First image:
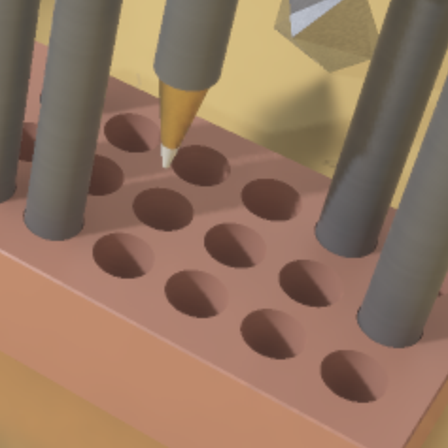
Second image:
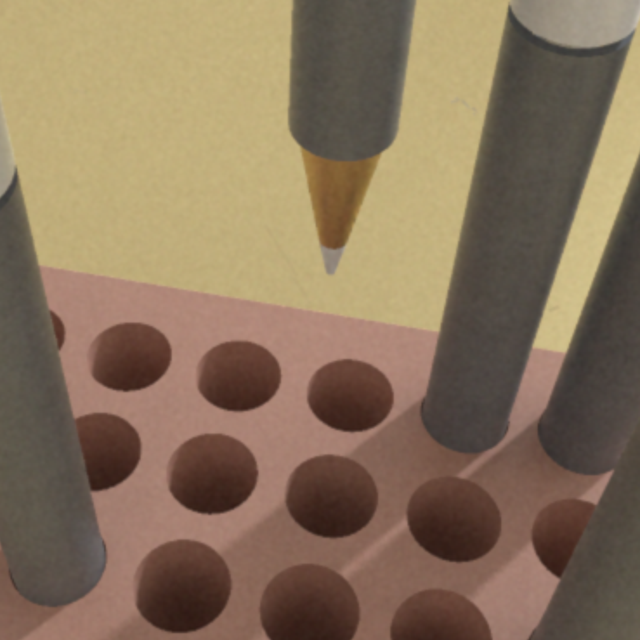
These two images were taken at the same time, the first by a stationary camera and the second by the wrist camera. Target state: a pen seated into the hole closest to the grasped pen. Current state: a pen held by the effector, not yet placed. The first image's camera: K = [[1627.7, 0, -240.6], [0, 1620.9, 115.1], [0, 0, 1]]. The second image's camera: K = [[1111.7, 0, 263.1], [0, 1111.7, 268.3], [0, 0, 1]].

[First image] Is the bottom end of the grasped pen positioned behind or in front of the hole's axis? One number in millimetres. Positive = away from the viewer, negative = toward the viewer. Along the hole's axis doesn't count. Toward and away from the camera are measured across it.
-1
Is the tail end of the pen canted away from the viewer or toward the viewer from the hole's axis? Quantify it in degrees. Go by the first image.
0°
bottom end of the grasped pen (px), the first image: x=165, y=165
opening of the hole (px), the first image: x=123, y=255
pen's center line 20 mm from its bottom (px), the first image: x=186, y=72
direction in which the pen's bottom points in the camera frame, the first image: [0.02, 0.73, 0.69]
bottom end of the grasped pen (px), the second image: x=330, y=271
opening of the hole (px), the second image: x=350, y=394
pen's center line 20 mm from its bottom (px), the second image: x=342, y=127
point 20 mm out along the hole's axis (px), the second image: x=362, y=289
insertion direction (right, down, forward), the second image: [-0.01, 0.64, 0.76]
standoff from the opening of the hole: 23 mm
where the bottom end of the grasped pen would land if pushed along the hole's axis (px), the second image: x=320, y=395
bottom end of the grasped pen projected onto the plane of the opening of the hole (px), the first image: x=144, y=262
